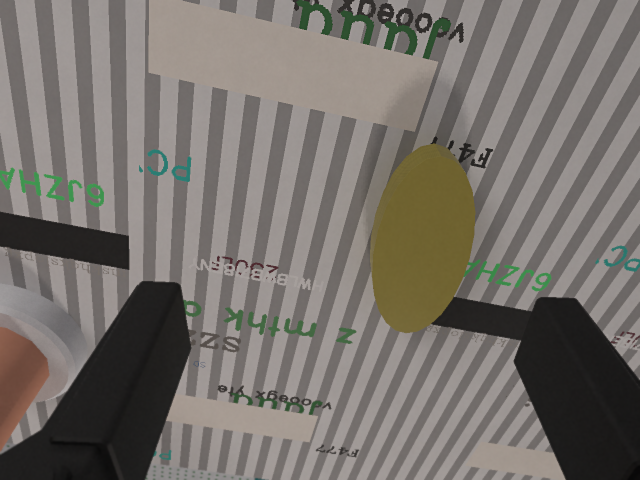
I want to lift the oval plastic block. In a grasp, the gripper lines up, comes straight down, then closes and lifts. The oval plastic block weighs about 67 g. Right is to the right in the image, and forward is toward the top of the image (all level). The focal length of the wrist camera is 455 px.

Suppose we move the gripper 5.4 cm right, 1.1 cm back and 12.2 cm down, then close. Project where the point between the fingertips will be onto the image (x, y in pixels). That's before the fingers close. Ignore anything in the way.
[452, 172]

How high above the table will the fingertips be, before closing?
0.7 cm

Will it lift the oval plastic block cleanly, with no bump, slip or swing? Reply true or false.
true

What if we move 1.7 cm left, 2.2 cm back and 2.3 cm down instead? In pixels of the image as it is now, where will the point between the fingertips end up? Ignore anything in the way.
[296, 325]

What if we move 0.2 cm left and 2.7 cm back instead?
[346, 393]

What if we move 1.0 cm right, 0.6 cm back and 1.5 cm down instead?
[387, 305]

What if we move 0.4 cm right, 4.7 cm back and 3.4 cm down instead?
[357, 356]

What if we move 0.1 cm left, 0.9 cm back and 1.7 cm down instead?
[347, 307]

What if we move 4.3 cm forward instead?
[363, 169]
